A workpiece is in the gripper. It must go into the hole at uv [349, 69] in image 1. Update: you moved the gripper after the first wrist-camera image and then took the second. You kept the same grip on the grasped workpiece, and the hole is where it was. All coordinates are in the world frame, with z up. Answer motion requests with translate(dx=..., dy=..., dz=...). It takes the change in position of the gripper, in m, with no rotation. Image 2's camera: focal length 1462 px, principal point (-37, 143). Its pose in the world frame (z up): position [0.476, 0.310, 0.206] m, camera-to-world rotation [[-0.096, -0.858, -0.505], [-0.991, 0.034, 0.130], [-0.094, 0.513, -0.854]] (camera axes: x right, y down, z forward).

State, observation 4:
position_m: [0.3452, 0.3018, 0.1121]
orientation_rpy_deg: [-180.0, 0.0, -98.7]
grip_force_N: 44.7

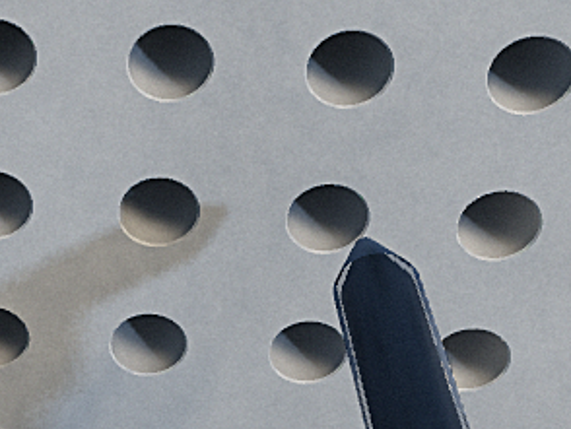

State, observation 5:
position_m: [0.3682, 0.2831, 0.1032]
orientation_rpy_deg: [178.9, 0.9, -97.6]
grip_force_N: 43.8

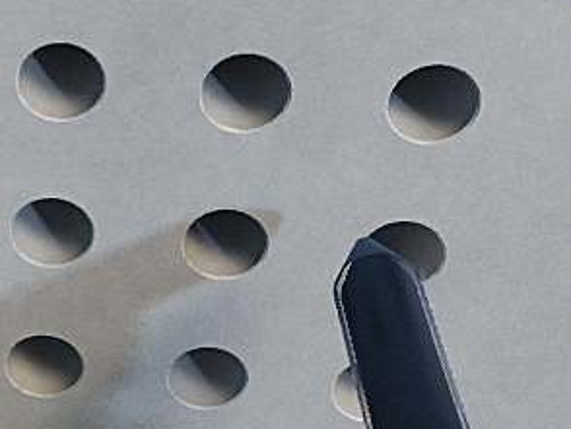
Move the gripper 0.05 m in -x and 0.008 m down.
translate(dx=-0.0500, dy=0.0000, dz=-0.0080)
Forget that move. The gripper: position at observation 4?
[0.3452, 0.3018, 0.1121]
